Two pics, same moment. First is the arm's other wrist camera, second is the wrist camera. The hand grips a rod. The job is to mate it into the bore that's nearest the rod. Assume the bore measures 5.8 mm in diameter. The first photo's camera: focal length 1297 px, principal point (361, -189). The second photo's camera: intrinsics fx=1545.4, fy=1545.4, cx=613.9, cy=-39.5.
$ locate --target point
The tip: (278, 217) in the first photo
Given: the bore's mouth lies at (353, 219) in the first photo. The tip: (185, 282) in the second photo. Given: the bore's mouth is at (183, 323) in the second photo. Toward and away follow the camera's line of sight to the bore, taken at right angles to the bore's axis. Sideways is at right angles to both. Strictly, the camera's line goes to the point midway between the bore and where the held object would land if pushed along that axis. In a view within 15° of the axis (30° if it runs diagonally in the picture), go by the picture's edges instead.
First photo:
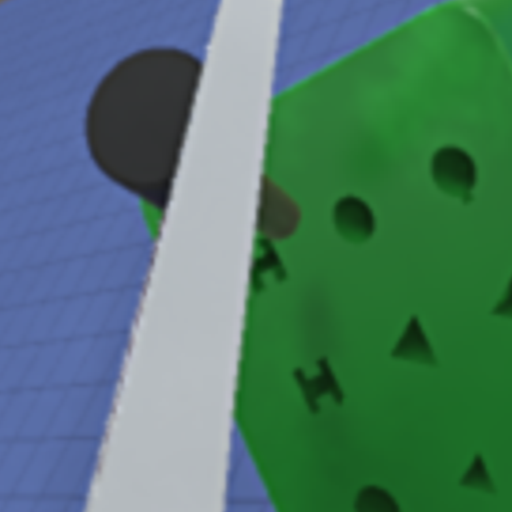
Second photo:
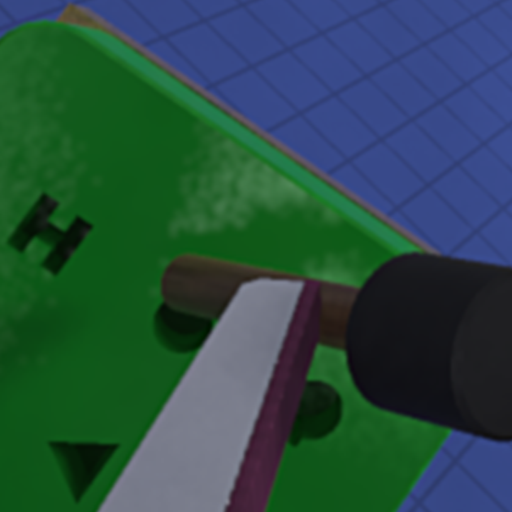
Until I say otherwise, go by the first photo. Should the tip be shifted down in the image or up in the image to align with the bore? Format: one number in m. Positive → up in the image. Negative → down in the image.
-0.0048

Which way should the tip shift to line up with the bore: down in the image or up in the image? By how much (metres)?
down, 0.0048 m

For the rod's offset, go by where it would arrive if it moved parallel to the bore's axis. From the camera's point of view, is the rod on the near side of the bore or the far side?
The far side.

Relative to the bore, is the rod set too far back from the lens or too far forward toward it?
Too far back from the lens, 2.2 mm.

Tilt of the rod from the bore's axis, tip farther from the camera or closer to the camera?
farther

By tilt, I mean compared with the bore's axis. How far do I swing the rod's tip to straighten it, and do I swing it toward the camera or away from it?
31°, toward the camera

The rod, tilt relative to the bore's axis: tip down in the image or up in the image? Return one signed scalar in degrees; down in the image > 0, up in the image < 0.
16

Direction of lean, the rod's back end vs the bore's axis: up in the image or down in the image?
up

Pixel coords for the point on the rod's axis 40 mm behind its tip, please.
(167, 128)

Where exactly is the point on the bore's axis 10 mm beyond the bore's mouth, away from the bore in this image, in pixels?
(310, 248)

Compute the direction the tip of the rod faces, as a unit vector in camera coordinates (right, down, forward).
[0.19, 0.46, 0.87]

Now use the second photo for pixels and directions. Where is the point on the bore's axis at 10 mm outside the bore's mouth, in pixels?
(177, 341)

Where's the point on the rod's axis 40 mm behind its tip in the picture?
(478, 346)

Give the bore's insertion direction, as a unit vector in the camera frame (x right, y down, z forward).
[-0.22, 0.06, 0.97]

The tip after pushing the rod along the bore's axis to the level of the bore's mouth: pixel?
(190, 269)

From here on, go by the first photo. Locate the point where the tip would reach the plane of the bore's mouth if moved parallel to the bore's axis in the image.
(320, 192)

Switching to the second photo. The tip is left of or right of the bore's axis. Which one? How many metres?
right, 0.0006 m
